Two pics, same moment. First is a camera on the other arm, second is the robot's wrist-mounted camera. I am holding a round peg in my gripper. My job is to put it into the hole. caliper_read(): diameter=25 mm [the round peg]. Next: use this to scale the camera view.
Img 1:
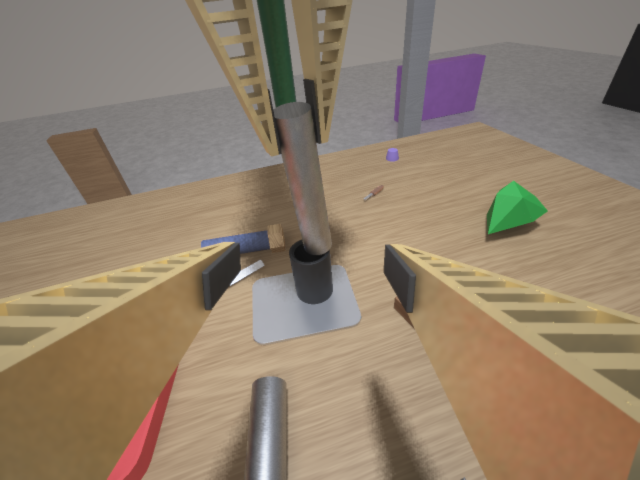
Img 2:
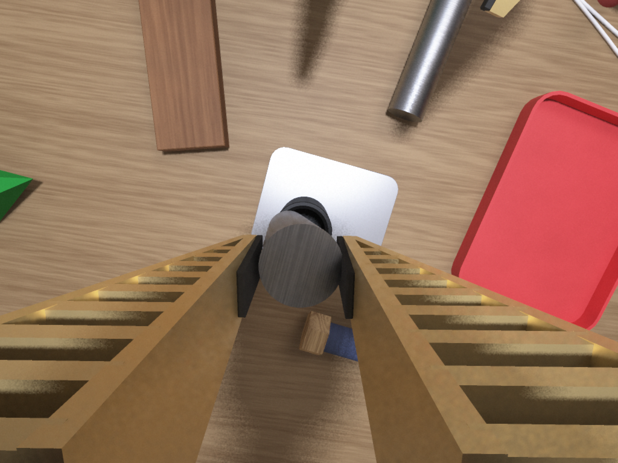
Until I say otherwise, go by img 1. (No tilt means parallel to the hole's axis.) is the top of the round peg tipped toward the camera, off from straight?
yes

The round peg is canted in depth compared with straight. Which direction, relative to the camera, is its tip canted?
Away from the camera

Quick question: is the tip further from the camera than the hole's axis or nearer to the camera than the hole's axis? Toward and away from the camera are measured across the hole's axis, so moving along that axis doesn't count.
further

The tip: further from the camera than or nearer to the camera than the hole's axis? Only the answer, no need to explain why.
further

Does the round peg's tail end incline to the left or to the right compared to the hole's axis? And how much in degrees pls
left, 3 deg

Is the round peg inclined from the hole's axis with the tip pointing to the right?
yes
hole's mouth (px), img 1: [309, 250]
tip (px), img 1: [317, 244]
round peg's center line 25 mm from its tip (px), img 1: [313, 223]
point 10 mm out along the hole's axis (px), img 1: [308, 241]
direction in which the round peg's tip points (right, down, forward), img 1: [0.13, 0.71, 0.70]
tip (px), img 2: [288, 231]
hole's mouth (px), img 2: [302, 231]
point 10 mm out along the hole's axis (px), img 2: [302, 233]
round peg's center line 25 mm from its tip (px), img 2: [289, 234]
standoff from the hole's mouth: 3.0 mm
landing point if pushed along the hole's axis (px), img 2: [288, 230]
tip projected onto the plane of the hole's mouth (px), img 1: [318, 247]
